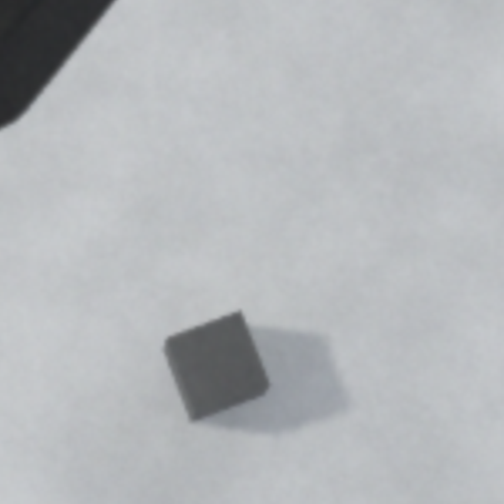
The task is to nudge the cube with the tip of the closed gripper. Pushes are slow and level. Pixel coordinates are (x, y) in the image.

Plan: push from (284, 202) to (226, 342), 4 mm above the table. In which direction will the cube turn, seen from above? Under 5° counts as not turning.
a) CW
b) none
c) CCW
b

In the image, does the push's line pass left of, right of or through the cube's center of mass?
Through it

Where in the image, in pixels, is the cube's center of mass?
(215, 367)

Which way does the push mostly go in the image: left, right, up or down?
down
